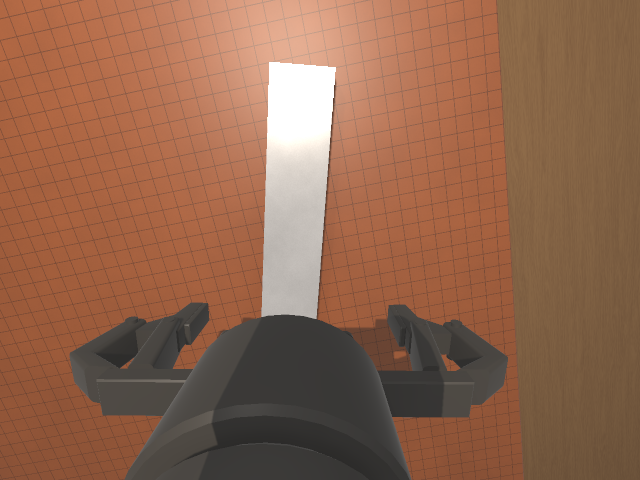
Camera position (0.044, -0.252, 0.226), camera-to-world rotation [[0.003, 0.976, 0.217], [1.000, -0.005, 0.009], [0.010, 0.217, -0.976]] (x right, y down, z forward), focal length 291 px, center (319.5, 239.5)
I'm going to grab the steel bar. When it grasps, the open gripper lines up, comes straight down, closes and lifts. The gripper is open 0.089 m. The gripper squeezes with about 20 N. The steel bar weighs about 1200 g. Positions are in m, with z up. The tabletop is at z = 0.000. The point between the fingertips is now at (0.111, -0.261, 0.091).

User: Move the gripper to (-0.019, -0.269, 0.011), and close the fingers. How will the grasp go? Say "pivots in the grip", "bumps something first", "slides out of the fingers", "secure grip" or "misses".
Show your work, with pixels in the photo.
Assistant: Open fingertips: (224, 77) and (357, 80)
Their height above the table: 0.011 m
Way in: clear.
The fingers overlap it by 0.004 m from their tips.
Width at the pads: 0.043 m
Once gripped, the pads press on it head-on.
Weight: about 1200 g
Center of mass: (293, 238), 0.110 m horizontally from the middle of where it's gripped
That's more twist than the pads can resist.
Answer: pivots in the grip

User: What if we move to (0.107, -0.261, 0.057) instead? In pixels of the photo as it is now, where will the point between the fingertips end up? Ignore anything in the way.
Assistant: (302, 279)

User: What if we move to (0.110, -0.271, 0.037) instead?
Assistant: (288, 274)

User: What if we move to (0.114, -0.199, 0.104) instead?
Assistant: (433, 329)

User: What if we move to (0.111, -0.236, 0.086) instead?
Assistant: (347, 306)
